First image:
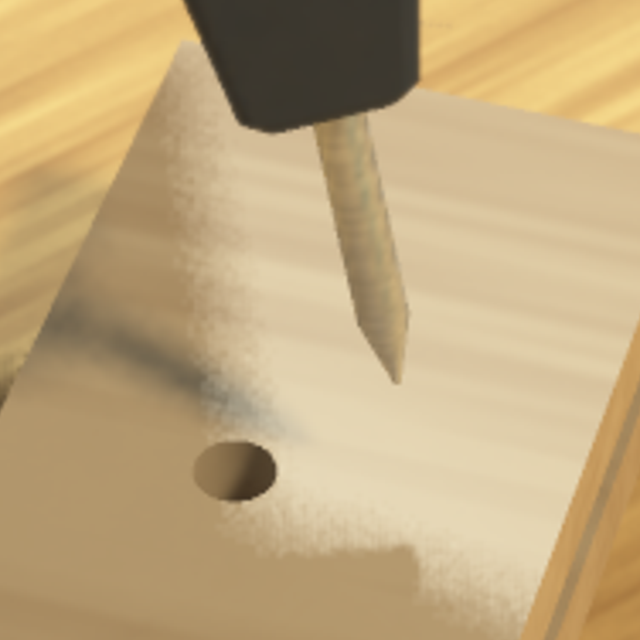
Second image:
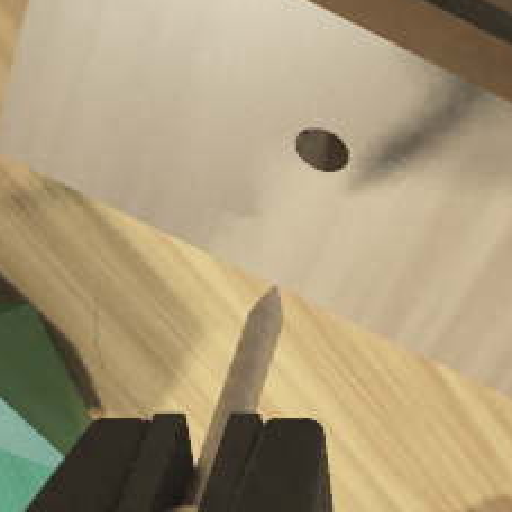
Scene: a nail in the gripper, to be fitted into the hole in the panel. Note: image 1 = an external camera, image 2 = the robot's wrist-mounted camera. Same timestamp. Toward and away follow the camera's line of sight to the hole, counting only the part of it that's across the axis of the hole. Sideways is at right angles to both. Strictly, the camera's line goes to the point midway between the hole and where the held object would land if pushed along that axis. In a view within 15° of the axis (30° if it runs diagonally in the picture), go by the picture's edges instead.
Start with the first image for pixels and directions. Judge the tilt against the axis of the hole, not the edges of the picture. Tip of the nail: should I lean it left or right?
Left.
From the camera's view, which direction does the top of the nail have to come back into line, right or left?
Right
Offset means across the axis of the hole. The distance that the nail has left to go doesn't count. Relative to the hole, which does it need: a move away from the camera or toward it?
away
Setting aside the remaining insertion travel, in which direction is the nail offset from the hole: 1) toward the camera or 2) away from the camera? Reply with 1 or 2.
1
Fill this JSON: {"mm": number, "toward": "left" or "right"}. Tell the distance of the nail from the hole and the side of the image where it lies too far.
{"mm": 8.4, "toward": "right"}
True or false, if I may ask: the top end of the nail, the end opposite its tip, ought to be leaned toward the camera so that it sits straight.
True
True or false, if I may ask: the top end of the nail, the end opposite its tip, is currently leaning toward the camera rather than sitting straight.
False
